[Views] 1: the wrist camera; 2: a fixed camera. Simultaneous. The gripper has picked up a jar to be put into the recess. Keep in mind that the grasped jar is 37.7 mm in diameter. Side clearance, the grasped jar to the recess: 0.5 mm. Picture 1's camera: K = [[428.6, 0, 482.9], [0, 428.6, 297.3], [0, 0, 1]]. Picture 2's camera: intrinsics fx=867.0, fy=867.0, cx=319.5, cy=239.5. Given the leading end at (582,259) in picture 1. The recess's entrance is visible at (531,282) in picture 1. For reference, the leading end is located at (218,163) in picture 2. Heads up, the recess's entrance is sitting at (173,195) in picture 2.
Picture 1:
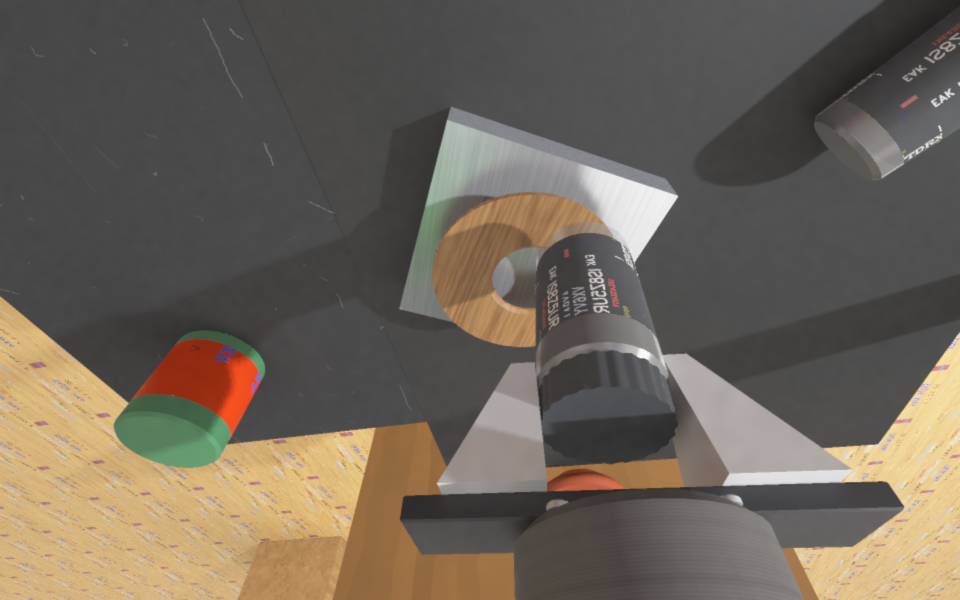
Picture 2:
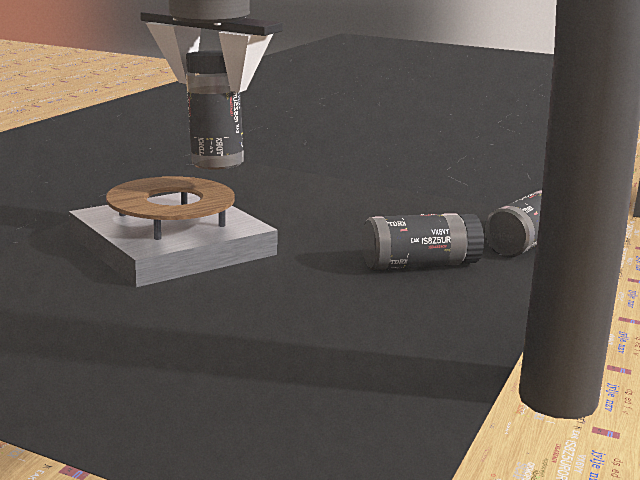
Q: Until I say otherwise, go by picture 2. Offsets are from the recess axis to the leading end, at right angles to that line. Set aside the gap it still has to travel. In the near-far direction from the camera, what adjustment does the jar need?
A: Move it nearer the camera.
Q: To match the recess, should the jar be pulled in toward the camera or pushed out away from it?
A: Pulled in
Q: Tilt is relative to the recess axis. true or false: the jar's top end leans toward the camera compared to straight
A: false
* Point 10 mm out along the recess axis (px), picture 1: (532,295)
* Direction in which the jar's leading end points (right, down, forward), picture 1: [0.09, -0.64, 0.77]
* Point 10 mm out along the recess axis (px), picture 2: (173,182)
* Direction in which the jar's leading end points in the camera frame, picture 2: [0.02, 0.95, 0.32]
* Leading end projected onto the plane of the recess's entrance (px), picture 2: (218,192)
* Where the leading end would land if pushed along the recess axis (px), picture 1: (574,232)
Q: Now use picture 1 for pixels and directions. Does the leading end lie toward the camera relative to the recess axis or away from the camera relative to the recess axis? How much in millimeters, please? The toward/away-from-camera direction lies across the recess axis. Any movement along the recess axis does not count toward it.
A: Toward, 24 mm
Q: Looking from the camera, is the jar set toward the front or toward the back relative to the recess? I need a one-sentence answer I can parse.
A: It is set toward the front.
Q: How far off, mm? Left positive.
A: -24 mm
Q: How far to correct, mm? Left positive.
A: 24 mm
